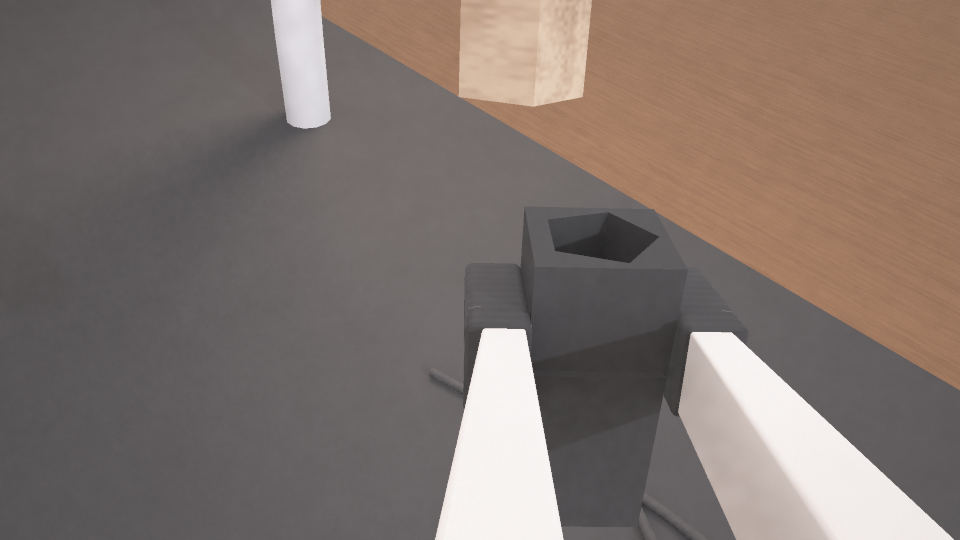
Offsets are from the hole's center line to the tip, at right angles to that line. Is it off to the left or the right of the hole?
left

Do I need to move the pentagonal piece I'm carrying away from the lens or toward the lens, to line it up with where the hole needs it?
I need to move it away from the lens.

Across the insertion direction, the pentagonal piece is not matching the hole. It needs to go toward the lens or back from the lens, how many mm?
Back from the lens, 3 mm.

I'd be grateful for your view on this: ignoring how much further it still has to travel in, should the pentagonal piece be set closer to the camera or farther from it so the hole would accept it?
farther

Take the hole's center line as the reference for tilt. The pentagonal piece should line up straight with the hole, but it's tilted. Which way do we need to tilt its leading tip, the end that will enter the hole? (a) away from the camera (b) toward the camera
a

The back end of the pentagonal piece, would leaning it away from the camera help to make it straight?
No
